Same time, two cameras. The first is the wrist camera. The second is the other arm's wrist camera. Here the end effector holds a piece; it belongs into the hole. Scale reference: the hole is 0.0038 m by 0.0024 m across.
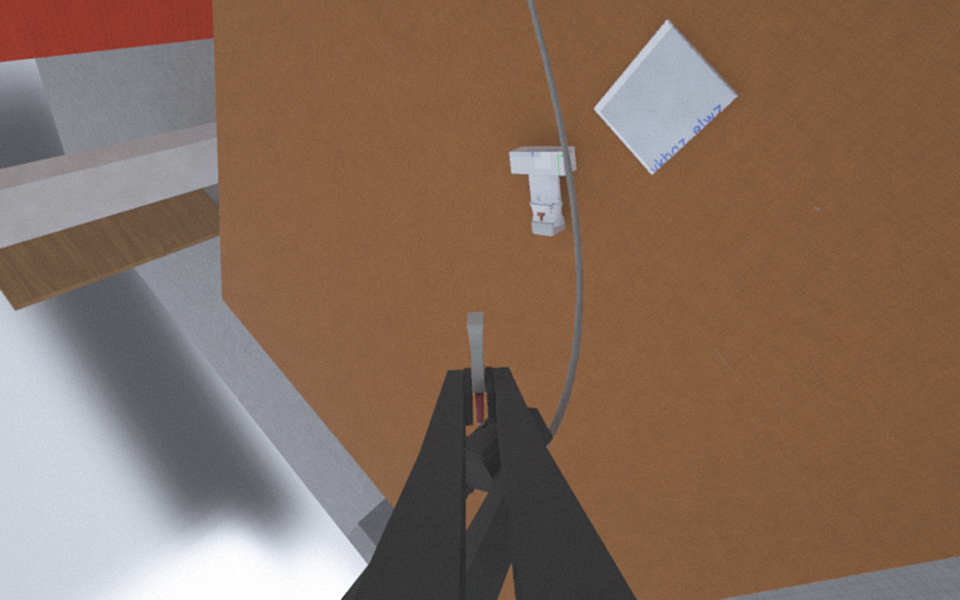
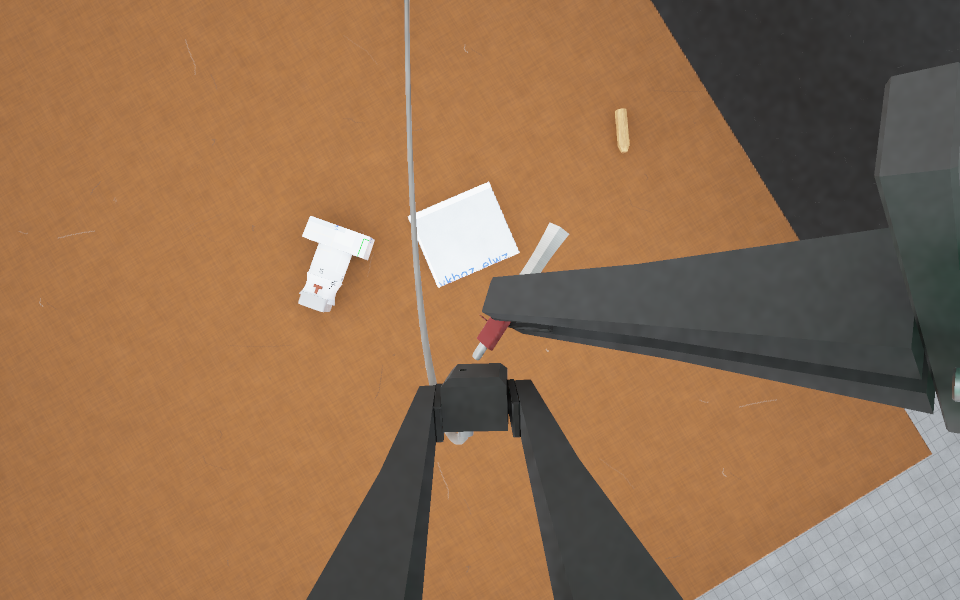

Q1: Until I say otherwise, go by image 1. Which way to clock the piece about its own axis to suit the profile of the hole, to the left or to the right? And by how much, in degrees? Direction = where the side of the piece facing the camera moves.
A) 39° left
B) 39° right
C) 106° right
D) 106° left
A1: A
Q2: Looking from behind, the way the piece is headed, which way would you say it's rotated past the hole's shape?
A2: Counterclockwise.
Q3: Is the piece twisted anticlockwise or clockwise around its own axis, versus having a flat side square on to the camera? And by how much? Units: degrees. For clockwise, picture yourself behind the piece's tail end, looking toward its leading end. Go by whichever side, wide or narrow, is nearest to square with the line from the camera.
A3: Can't tell exactly from this view: probably between 16° clockwise and 31° anticlockwise. A closer look or another angle would help.
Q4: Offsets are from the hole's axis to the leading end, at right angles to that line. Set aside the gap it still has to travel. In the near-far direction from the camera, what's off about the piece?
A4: It's too near the camera.
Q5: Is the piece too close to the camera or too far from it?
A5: Too close
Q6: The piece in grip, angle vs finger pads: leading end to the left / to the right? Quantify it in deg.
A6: 0°
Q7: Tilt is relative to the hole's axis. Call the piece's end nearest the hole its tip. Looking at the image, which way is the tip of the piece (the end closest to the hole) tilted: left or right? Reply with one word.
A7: left
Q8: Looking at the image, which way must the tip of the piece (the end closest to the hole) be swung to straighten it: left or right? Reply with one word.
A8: right
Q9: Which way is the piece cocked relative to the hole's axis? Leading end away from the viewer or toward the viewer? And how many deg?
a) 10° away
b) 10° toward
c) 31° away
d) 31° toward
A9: c
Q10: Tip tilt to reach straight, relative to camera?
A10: 31° toward the camera.
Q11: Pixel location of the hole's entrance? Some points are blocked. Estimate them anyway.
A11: (485, 425)
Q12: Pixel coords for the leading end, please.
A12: (481, 422)
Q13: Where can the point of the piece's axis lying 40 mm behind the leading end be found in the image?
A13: (476, 342)
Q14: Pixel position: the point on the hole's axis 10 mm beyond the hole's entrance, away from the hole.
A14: (472, 403)
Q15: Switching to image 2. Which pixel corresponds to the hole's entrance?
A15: (463, 369)
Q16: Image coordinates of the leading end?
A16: (475, 358)
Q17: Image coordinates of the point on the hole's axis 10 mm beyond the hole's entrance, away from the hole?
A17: (462, 340)
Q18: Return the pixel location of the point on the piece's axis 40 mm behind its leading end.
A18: (542, 254)
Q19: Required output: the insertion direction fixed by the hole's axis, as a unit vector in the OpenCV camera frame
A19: [0.04, 1.00, 0.04]
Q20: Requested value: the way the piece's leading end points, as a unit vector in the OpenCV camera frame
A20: [-0.54, 0.84, 0.07]
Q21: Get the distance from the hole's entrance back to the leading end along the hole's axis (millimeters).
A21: 4.3 mm
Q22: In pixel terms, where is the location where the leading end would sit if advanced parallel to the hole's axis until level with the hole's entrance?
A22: (475, 371)
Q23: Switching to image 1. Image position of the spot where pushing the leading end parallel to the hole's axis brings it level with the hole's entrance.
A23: (486, 432)
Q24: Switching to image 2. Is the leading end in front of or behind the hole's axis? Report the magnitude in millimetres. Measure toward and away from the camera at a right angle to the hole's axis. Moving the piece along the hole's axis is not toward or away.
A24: in front, 3.9 mm
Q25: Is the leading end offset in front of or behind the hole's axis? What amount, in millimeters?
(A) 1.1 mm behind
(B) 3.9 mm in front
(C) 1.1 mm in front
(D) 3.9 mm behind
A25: B
